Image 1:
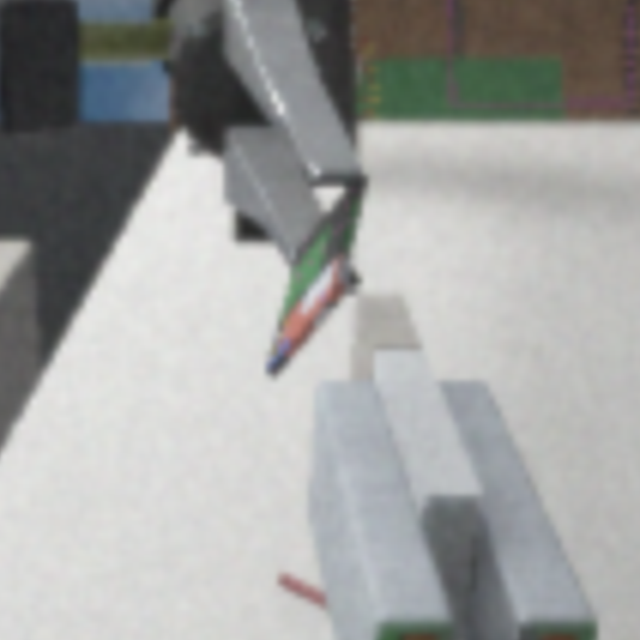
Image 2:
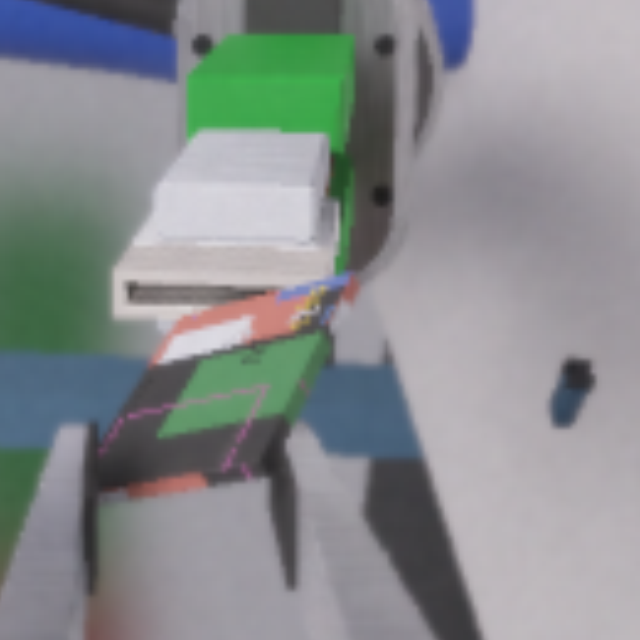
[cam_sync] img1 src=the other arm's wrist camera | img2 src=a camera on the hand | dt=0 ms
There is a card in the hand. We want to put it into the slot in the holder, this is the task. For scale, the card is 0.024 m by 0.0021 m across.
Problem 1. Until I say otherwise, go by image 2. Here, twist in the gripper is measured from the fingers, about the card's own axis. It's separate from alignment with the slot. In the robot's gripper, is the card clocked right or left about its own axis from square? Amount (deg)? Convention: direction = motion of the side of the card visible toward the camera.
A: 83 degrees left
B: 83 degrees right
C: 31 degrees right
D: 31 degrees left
D
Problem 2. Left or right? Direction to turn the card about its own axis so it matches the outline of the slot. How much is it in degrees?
right, 25 degrees
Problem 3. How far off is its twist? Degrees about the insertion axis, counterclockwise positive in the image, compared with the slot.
+25
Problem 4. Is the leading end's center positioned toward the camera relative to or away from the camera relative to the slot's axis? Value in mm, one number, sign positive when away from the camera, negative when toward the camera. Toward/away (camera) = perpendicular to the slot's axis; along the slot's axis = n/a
-9.2
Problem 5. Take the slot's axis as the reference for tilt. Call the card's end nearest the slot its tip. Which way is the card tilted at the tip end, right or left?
Right
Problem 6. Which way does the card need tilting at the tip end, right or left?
Left
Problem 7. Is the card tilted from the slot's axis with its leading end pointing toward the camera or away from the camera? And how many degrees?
toward, 22 degrees
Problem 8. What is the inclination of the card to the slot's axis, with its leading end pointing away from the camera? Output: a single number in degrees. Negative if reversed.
-22
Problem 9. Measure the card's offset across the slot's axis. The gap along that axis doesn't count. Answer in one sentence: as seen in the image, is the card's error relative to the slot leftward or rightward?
Its error is rightward.
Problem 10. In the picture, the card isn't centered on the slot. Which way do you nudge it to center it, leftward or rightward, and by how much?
Leftward, 5.8 mm
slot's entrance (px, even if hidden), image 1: (371, 375)
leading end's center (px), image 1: (301, 340)
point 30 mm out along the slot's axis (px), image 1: (336, 268)
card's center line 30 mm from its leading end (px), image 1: (331, 220)
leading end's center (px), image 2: (267, 301)
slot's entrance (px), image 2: (218, 297)
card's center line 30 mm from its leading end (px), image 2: (169, 473)
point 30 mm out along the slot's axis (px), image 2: (184, 379)
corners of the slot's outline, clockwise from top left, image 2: (126, 283), (311, 290), (311, 311), (126, 304)
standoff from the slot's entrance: 21.6 mm
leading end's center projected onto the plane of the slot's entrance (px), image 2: (282, 250)
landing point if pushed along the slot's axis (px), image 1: (322, 423)
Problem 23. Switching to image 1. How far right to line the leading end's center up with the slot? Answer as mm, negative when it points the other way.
9.0
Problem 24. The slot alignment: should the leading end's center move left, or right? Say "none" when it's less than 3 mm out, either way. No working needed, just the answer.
right
